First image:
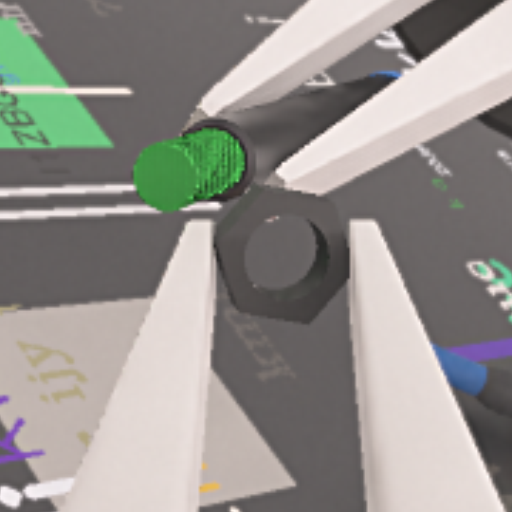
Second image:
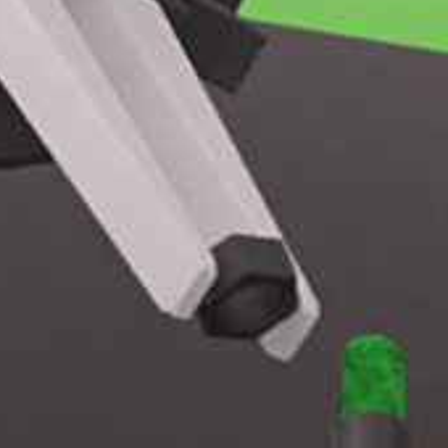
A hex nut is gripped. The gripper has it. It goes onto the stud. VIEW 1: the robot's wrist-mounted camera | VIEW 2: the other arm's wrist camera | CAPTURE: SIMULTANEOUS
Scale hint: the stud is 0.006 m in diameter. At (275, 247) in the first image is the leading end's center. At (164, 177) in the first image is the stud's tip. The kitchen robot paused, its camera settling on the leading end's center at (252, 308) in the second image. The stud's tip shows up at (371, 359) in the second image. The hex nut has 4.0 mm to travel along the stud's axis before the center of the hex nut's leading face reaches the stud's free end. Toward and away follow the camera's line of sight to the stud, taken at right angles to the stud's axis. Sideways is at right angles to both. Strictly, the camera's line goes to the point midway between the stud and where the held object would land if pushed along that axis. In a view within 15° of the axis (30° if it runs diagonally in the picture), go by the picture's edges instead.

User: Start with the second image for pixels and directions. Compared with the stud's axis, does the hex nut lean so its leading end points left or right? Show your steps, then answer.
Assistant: Leading end at (252, 308)
10 mm back along its center line: (221, 234)
If it were straight, that would be at (258, 253)
The difference has a component of 36.3 px left
At about 9.98 px/mm, that's 36.3 / 9.98 = 3.6 mm
Its rear end leans asin(3.6 / 10) = 21° that way, so its leading end points right
So: Right
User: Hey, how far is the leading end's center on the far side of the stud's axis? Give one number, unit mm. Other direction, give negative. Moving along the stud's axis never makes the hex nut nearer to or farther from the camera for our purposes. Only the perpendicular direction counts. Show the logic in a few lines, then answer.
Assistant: The second image: leading end at (252, 308), stud at (371, 359)
The first image: leading end at (275, 247), stud at (164, 177)
Let g be the gap along the axis, d the offset away from the second image's camera, and s the offset to the right in the second image
s ≈ -11.7 mm
In the second image it looks 4.9 mm out along the axis: 0.58 g - 0.81 d - 0.05 s = 4.9
In the first image it looks -6.6 mm out along the axis: 0.38 g + 0.75 d + 0.54 s = -6.6
Solving: g = 4.0 mm, d = -2.4 mm
So: -2.4
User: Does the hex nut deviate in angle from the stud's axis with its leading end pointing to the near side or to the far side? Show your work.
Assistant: Leading end at (252, 308)
10 mm back along its center line: (221, 234)
If it were straight, that would be at (258, 253)
The difference has a component of 23.0 px to the near side
At about 8.54 px/mm, that's 23.0 / 8.54 = 2.7 mm
Its rear end leans asin(2.7 / 10) = 16° that way, so its leading end points to the far side
So: Far side
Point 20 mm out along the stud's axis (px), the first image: (64, 211)
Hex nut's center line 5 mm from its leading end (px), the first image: (286, 257)
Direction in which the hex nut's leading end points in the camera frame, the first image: [-0.19, -0.10, 0.98]
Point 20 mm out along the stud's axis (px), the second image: (371, 248)
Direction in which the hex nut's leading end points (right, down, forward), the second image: [0.34, 0.78, -0.52]
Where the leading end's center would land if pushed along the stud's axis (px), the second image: (249, 332)
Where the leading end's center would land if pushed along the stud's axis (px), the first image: (290, 239)
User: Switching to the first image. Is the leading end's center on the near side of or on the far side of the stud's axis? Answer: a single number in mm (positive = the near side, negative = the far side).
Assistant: 8.0
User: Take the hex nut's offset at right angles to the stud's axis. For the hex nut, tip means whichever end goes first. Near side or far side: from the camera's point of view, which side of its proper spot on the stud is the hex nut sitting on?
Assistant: Near side
